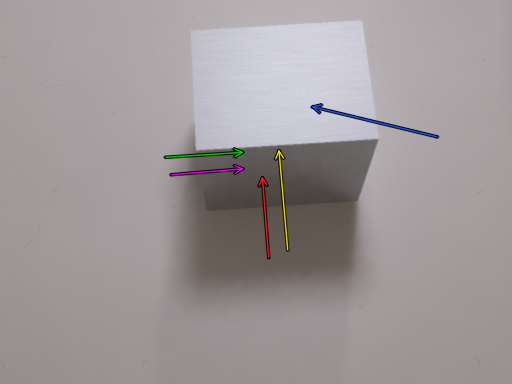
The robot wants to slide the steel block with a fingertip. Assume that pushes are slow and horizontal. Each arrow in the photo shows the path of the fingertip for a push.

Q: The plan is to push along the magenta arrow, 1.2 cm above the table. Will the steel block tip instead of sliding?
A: No

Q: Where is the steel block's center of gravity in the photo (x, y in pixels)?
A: (279, 121)
